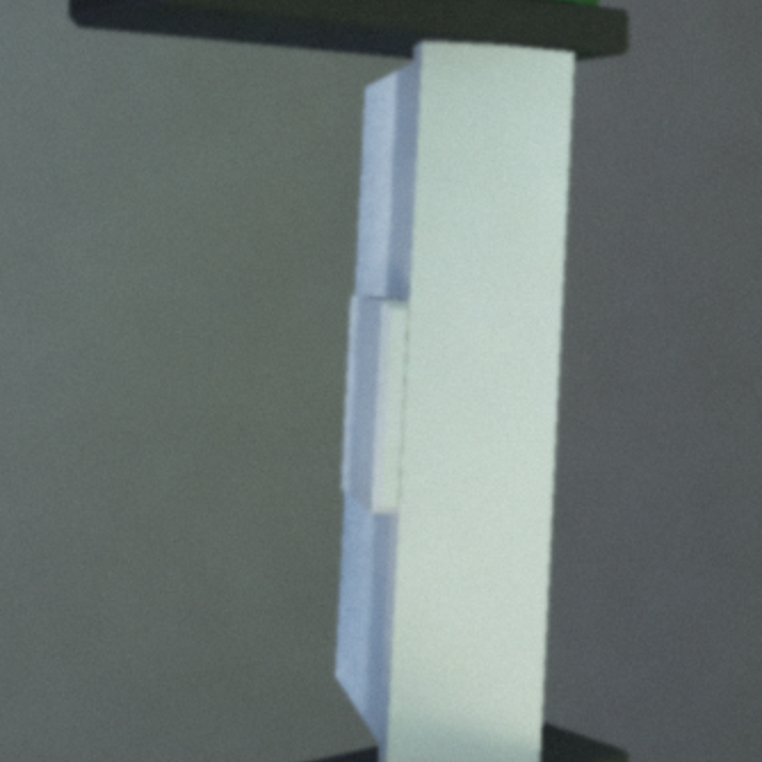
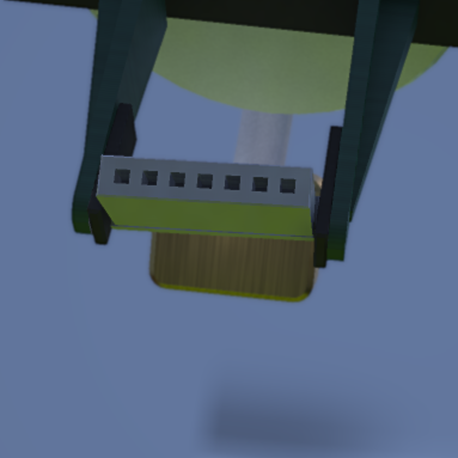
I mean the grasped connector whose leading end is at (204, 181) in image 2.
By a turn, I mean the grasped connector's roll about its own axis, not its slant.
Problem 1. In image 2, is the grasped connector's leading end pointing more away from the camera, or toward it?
Toward
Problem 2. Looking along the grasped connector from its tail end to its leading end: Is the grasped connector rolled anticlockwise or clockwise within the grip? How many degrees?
Clockwise, 3°
